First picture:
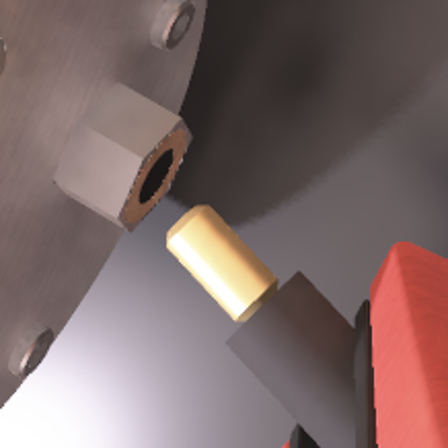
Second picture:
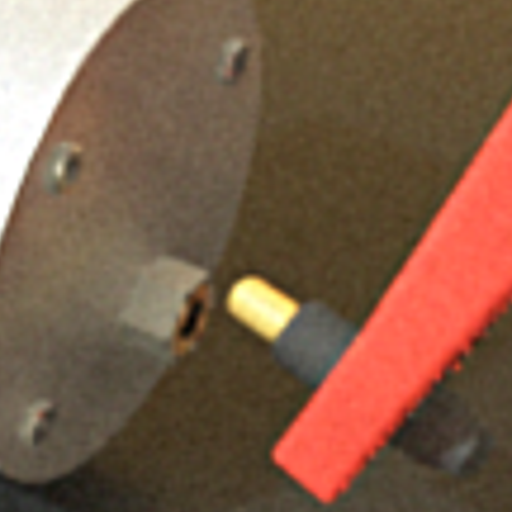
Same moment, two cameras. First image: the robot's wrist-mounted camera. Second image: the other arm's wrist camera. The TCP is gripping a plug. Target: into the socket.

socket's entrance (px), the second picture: x=191, y=319
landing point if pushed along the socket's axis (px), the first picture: x=127, y=187
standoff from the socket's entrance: 6 mm
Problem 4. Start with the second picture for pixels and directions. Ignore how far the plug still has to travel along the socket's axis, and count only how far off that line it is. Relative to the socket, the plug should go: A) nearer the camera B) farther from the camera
B
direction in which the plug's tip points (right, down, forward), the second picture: [-0.61, -0.57, 0.56]
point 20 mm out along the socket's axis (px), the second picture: x=321, y=374
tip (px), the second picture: x=240, y=294
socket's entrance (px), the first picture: x=156, y=176
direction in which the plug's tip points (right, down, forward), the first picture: [-0.69, -0.71, 0.12]
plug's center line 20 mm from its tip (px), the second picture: x=350, y=369
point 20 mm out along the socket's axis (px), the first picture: x=328, y=276
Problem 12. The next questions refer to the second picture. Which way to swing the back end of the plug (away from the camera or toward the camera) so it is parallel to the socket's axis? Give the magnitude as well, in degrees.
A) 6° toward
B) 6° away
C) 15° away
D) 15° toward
C
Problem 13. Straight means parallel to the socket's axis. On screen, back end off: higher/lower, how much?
Lower, 10°
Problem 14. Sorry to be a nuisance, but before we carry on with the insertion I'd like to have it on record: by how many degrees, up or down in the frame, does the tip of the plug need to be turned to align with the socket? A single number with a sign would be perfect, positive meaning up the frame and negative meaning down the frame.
-10°
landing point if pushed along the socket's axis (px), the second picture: x=200, y=277
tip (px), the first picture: x=182, y=219
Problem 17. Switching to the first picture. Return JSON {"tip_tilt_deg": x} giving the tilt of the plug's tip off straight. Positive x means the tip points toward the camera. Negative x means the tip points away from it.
{"tip_tilt_deg": 8}
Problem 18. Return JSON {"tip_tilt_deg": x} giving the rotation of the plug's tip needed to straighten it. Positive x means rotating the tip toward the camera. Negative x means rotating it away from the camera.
{"tip_tilt_deg": -8}
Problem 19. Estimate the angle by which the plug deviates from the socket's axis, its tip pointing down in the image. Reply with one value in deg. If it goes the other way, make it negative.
-16
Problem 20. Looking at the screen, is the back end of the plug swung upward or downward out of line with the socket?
downward
